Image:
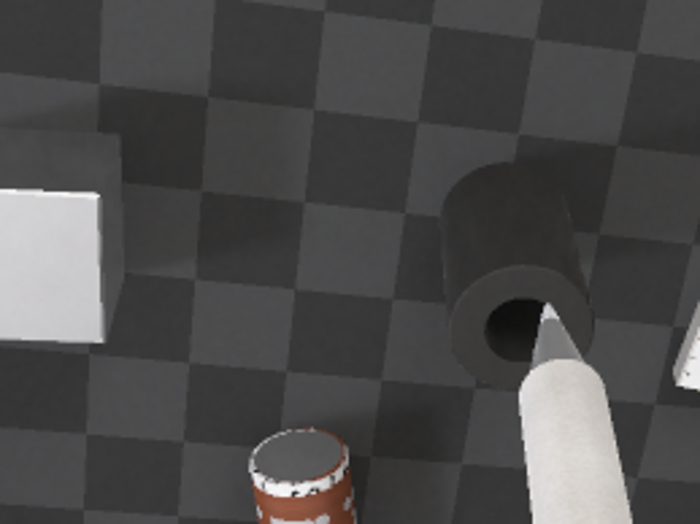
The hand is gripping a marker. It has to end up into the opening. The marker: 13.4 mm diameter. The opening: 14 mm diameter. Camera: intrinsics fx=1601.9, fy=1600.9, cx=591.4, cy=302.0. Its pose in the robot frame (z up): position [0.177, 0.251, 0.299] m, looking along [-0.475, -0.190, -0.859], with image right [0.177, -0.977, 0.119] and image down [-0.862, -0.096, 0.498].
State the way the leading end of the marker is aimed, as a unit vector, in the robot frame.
[-0.04, -0.03, -1.00]
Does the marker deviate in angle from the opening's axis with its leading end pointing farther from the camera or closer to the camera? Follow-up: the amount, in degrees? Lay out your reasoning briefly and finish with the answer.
Leading end at (547, 307)
50 mm back along its center line: (573, 466)
If it were straight, that would be at (580, 479)
The difference has a component of 14.3 px closer to the camera
At about 5.57 px/mm, that's 14.3 / 5.57 = 2.6 mm
Its back end leans asin(2.6 / 50) = 3° that way, so its leading end points farther from the camera
=> 3° farther
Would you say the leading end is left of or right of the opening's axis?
right
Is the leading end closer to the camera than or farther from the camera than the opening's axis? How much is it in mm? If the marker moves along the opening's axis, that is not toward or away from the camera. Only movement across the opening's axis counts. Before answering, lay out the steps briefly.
Leading end at (547, 307), opening at (522, 330)
Gap along the axis ≈ 16.7 mm
Pushed straight in, it lands at (539, 261)
Its miss has a component of 65.4 px closer to the camera
Scale that way ≈ 4.72 px/mm
Offset = 65.4 / 4.72 = 13.9 mm
=> 13.9 mm closer
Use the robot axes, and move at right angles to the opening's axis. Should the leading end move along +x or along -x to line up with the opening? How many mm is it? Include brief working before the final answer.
Move right ≈ -5.3 mm, along [0.30, -0.95, 0.00]
Move farther from the camera ≈ 13.8 mm, along [-0.95, -0.30, 0.00]
x: -5.3 × 0.3 + 13.8 × -0.95 = -14.7 mm
=> 14.7 mm -x
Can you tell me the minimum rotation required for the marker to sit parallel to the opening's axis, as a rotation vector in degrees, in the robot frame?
[2, -3, 0]
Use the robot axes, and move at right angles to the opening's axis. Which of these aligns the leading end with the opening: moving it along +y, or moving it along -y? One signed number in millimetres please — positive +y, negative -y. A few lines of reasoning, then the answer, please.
Move right ≈ -5.3 mm, along [0.30, -0.95, 0.00]
Move farther from the camera ≈ 13.8 mm, along [-0.95, -0.30, 0.00]
y: -5.3 × -0.95 + 13.8 × -0.3 = 0.9 mm
=> +0.9
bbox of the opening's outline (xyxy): [484, 297, 559, 362]
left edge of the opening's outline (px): (484, 337)
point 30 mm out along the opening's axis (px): (536, 421)
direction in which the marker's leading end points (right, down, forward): [-0.10, -0.46, 0.88]
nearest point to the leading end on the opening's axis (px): (529, 379)
